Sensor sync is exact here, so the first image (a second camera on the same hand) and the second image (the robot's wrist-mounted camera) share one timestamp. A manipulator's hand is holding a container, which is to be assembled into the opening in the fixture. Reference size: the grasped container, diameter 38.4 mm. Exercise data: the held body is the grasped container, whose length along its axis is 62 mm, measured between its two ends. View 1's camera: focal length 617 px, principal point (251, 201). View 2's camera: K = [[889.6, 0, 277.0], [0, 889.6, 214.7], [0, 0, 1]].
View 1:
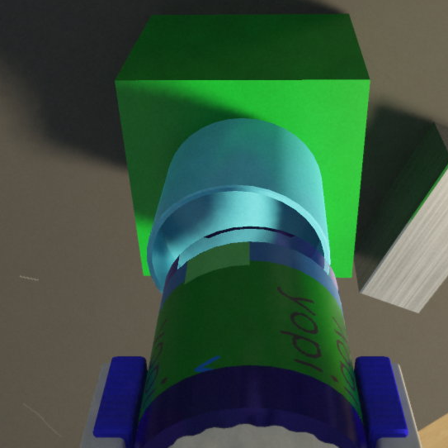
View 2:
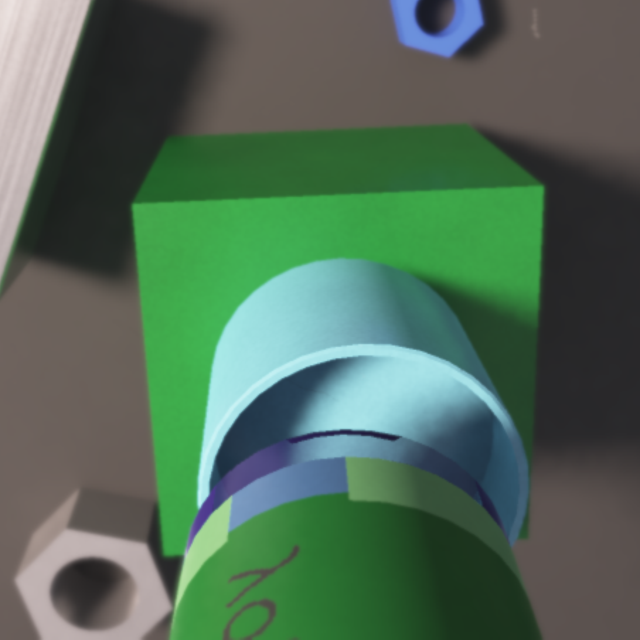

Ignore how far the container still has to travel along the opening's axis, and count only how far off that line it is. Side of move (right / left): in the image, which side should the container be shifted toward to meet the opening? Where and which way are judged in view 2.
Right
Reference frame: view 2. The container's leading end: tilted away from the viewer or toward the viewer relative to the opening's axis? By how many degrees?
toward, 2°
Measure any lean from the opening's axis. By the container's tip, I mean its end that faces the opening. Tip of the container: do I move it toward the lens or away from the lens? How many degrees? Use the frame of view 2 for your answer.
Away from the lens, 2°
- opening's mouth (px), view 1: (238, 263)
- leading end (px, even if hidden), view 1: (250, 292)
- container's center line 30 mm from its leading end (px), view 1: (250, 400)
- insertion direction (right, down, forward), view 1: [0.04, -0.55, 0.83]
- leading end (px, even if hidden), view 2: (345, 559)
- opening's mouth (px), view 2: (364, 498)
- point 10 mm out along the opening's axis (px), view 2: (373, 545)
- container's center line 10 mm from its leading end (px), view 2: (350, 620)
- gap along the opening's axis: 11 mm
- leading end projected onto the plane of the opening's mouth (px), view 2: (338, 504)
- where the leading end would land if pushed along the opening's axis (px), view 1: (252, 261)
